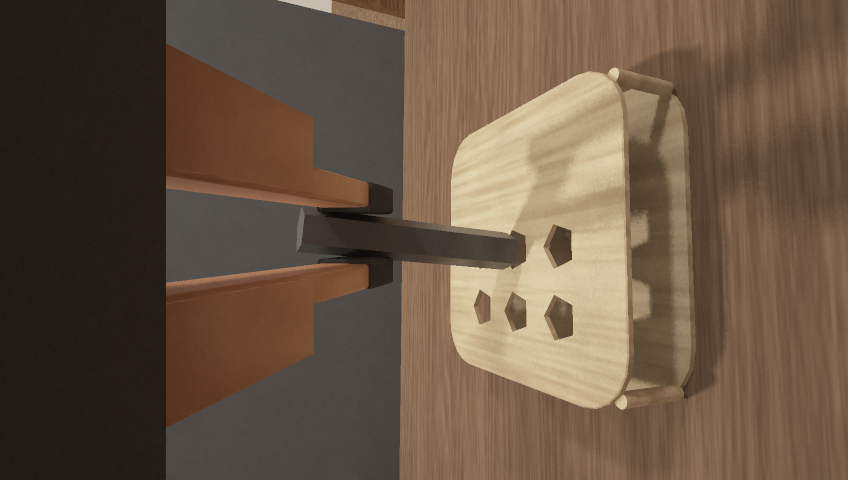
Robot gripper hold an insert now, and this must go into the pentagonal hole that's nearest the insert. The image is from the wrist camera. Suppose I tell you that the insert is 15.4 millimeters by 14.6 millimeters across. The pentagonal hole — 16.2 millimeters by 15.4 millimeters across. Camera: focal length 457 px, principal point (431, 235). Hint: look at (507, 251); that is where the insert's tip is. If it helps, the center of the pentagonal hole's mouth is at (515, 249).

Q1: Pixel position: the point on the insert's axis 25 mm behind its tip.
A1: (453, 245)

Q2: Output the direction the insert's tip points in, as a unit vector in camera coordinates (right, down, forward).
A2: [0.91, 0.10, 0.41]

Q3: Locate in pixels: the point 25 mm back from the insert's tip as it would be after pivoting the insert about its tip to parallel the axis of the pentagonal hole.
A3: (452, 249)

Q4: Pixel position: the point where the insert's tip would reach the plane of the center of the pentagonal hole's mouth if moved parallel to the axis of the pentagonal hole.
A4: (513, 251)

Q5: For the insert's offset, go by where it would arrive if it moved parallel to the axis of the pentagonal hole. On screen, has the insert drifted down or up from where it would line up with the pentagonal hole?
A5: Down

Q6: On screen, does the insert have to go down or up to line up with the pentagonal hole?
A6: Up

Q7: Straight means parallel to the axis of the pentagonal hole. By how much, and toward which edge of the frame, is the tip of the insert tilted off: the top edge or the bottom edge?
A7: 4° toward the bottom edge

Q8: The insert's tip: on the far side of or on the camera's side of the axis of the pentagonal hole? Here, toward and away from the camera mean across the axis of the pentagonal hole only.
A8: Far side
